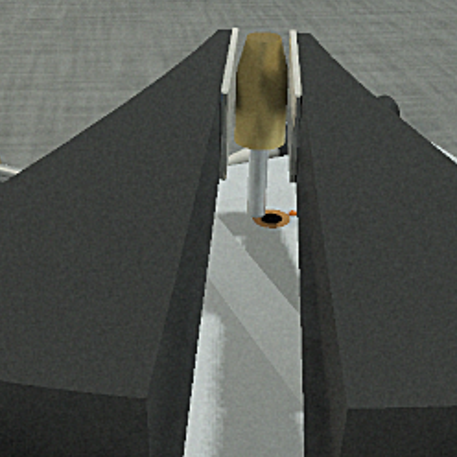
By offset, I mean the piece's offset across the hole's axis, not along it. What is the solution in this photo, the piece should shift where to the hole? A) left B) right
B
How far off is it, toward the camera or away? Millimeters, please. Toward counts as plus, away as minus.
+1 mm
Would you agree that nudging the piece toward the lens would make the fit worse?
Yes
